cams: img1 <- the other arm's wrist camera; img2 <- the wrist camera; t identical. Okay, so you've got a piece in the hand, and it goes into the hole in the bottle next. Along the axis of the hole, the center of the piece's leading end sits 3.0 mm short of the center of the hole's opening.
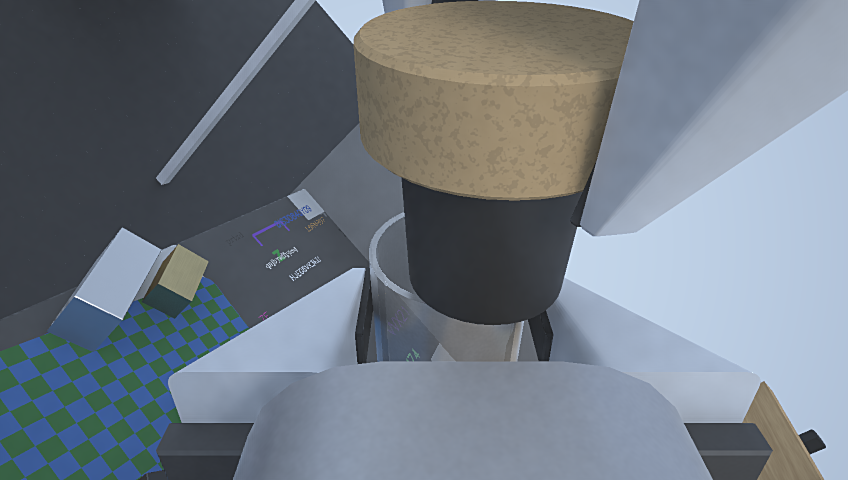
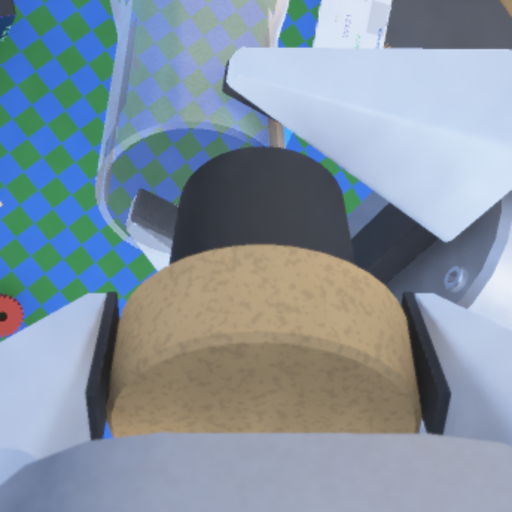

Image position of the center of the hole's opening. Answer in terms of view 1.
(451, 249)
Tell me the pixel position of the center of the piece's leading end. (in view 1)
(484, 272)
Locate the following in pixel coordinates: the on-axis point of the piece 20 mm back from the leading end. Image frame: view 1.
(492, 184)
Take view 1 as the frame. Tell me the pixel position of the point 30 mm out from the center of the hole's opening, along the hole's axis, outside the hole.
(456, 123)
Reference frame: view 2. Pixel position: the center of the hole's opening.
(192, 197)
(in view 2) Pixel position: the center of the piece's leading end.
(261, 210)
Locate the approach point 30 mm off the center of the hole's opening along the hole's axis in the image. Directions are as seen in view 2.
(187, 326)
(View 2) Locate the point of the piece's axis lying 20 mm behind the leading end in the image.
(261, 292)
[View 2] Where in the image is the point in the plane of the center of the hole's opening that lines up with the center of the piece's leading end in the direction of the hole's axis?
(260, 198)
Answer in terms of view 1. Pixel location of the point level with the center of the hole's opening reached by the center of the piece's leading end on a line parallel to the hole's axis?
(483, 283)
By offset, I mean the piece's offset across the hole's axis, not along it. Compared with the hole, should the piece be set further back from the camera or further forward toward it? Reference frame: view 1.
Further back
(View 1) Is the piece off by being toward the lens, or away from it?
Toward the lens, 10.6 mm.
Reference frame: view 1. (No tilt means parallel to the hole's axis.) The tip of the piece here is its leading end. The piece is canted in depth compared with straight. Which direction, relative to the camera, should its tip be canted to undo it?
Away from the camera
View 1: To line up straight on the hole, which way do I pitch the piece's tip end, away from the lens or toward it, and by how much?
Away from the lens, 2°
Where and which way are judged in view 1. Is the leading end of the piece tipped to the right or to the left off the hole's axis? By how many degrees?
0°
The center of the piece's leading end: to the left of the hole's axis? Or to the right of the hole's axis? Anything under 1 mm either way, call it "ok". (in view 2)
Right
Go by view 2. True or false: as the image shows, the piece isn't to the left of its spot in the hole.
True
